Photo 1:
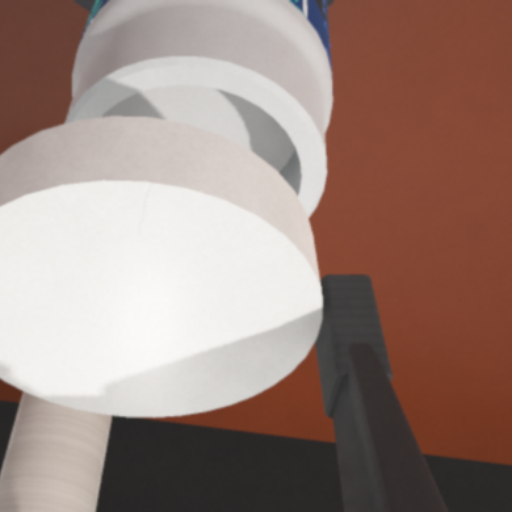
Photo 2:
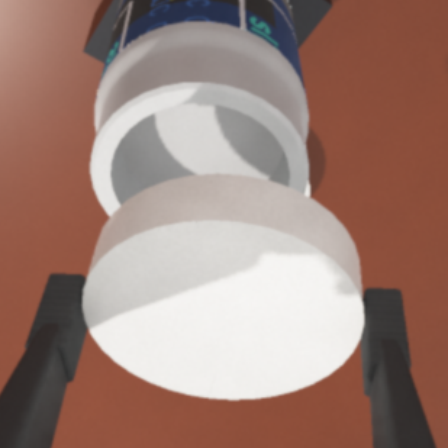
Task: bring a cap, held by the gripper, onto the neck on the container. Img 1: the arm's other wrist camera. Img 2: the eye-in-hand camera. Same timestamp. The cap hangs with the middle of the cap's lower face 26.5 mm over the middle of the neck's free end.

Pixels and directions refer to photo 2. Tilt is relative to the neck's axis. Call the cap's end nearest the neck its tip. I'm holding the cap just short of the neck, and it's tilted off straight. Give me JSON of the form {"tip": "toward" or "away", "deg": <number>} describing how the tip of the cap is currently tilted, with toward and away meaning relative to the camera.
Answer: {"tip": "toward", "deg": 2}
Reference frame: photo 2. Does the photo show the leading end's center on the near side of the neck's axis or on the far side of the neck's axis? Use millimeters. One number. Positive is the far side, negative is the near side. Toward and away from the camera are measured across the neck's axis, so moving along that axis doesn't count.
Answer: 5.1
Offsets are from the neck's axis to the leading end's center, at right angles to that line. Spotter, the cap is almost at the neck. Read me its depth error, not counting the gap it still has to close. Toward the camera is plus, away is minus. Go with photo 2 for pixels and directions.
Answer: -5.1 mm
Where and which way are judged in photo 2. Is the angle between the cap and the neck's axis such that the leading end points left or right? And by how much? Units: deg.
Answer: 5 deg right
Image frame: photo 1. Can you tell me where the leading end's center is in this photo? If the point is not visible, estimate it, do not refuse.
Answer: (139, 262)
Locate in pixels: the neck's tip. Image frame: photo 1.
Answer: (191, 179)
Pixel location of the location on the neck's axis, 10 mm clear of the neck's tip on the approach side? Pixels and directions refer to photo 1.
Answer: (186, 216)
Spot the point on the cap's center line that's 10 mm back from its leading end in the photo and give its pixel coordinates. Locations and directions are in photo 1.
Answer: (136, 309)
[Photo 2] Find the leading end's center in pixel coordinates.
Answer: (227, 273)
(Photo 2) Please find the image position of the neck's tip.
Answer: (200, 180)
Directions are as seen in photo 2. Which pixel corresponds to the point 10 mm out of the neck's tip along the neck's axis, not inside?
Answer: (199, 206)
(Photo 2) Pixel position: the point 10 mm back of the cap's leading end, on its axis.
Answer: (224, 309)
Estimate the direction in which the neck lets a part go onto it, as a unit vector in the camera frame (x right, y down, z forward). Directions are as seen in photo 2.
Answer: [-0.04, -0.66, 0.75]
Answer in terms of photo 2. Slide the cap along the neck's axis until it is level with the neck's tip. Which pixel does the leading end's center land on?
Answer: (227, 197)
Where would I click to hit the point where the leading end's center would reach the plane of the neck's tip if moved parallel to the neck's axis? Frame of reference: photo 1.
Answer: (158, 157)
